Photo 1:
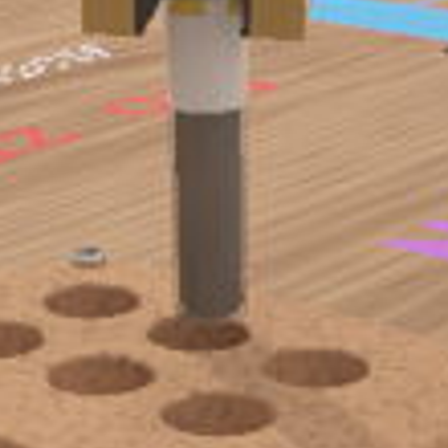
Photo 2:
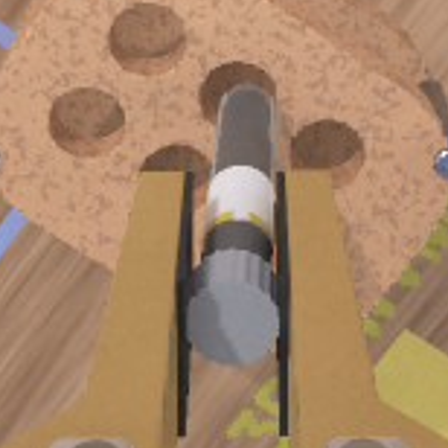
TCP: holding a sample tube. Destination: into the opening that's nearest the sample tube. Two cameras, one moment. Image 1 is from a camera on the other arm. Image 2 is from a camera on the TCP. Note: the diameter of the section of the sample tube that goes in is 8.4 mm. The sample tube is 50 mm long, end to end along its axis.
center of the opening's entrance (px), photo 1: [198, 332]
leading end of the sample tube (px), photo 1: [211, 314]
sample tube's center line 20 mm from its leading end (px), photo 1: [208, 141]
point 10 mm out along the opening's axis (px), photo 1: [198, 247]
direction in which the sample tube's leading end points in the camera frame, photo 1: [0.04, 0.94, 0.35]
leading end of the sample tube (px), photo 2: [247, 107]
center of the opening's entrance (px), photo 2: [237, 99]
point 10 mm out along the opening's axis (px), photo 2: [236, 133]
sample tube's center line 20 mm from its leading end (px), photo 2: [242, 178]
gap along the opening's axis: 2.1 mm
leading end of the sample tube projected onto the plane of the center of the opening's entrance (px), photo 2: [247, 100]
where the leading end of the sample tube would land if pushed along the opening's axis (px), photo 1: [211, 332]
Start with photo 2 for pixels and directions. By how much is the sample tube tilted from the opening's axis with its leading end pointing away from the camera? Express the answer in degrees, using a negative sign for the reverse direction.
1
